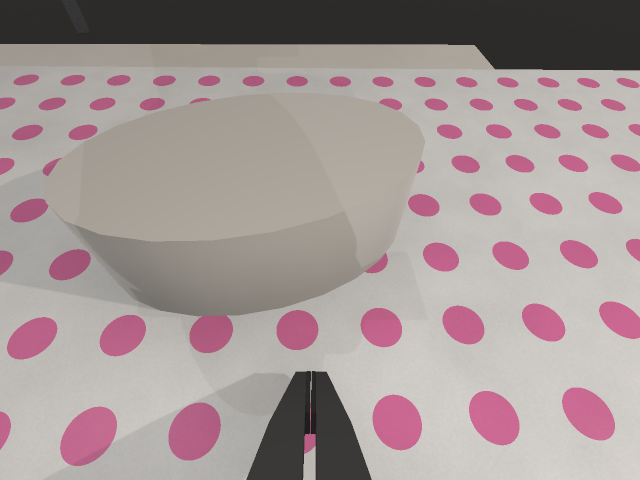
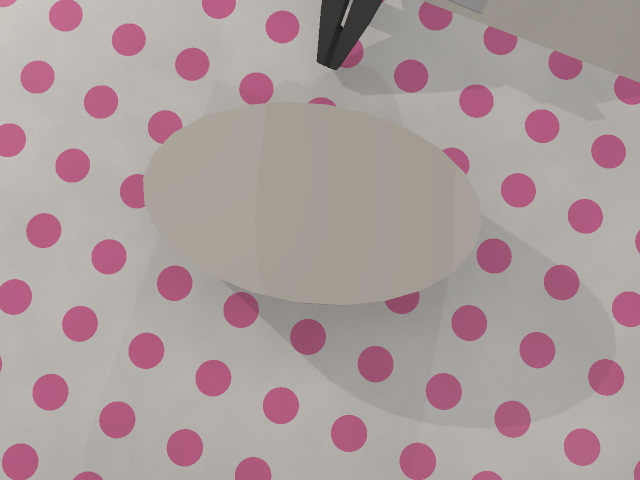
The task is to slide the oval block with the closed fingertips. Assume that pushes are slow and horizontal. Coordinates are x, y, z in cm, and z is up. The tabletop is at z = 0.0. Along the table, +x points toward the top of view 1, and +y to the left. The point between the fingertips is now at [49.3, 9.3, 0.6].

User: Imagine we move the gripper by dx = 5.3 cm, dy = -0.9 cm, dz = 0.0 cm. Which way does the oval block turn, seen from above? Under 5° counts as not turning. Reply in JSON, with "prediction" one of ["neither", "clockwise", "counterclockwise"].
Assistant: {"prediction": "counterclockwise"}

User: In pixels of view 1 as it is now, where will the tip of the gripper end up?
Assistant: [334, 245]

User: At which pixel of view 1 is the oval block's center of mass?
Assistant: [259, 198]

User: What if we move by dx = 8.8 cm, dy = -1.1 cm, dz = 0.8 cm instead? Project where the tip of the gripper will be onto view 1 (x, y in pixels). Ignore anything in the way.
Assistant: [339, 173]

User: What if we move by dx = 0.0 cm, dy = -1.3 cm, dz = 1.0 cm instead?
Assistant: [357, 371]

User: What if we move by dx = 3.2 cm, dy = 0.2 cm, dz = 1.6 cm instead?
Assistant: [307, 265]

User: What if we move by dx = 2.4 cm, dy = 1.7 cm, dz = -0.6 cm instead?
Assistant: [265, 317]

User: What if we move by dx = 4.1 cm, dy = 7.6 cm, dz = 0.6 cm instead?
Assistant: [106, 257]
